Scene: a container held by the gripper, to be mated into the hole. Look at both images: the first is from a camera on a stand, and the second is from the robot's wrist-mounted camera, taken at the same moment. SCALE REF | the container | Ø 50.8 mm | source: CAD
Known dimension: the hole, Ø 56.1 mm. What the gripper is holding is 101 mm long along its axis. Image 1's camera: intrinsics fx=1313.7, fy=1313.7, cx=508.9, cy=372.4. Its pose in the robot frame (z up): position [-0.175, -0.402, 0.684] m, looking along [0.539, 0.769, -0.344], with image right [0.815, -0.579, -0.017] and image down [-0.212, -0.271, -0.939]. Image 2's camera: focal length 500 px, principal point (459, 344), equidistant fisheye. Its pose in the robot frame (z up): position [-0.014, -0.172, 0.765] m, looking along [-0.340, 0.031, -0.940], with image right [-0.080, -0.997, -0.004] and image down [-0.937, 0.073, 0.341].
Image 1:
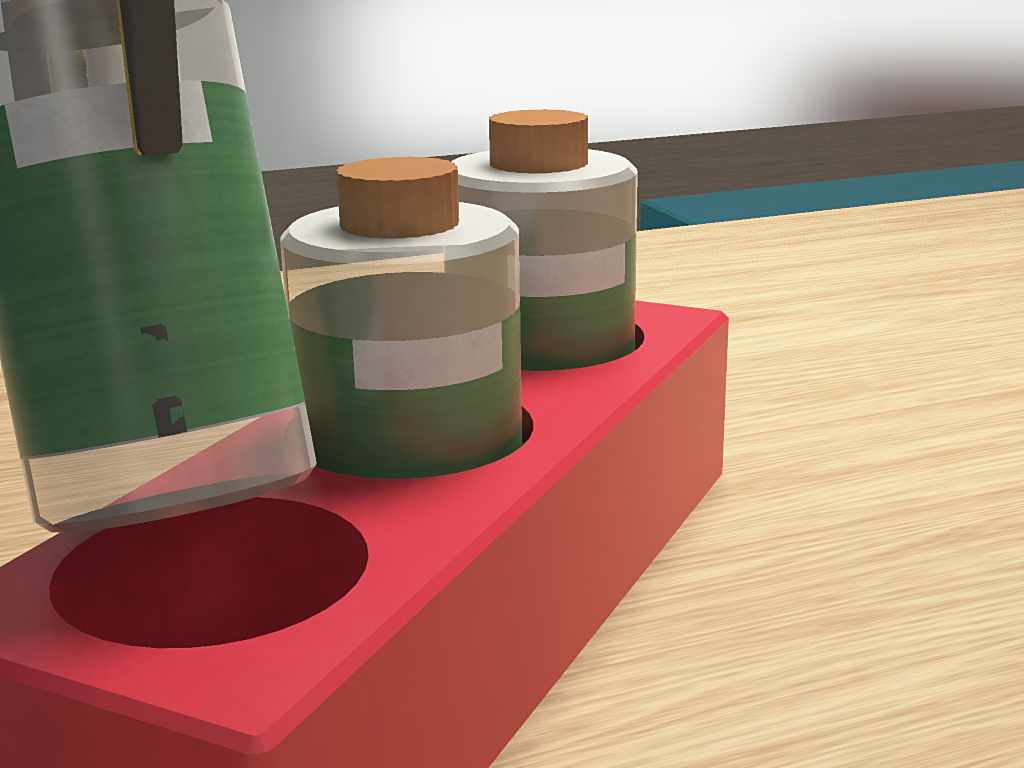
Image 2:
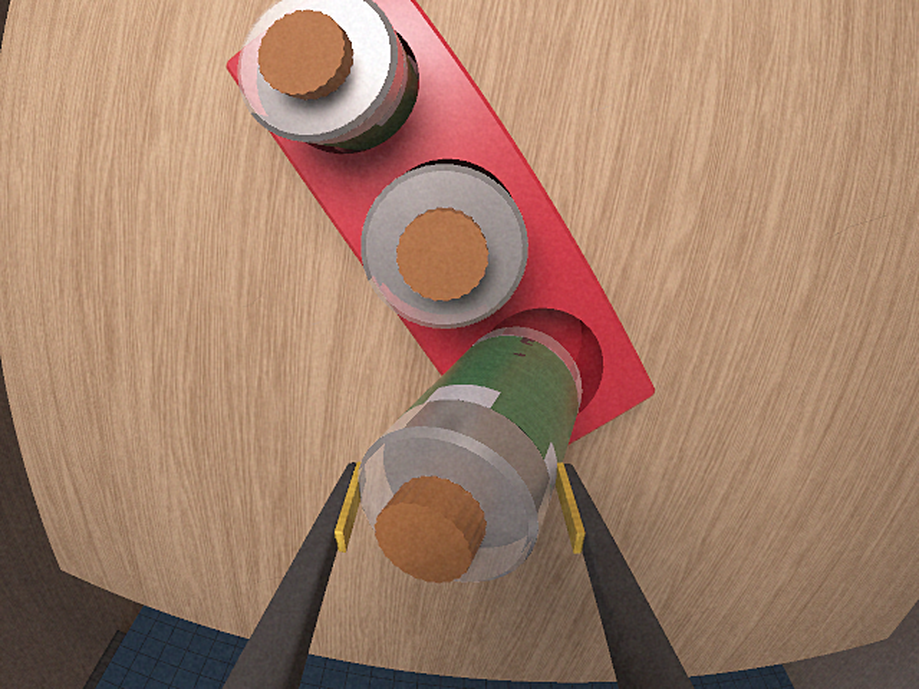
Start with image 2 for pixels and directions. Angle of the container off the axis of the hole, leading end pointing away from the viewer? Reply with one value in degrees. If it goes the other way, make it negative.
7

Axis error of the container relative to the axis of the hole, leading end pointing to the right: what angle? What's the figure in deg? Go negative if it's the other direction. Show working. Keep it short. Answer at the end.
Leading end at (520, 385)
50 mm back along its center line: (484, 444)
If it were straight, that would be at (537, 450)
The difference has a component of 49.0 px to the left
At about 3.13 px/mm, that's 49.0 / 3.13 = 15.7 mm
Its rear end leans asin(15.7 / 50) = 18° that way, so its leading end points to the right
=> 18
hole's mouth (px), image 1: (212, 564)
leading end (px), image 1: (180, 501)
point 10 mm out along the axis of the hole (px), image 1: (207, 514)
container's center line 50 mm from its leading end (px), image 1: (127, 230)
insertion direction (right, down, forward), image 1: [0.02, 0.94, 0.34]
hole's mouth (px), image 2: (539, 371)
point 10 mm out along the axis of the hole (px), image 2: (543, 381)
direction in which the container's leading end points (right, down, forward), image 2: [0.34, -0.31, 0.89]
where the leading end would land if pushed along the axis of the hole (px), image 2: (518, 375)
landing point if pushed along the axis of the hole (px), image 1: (185, 547)

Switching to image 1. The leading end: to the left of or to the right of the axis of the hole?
left
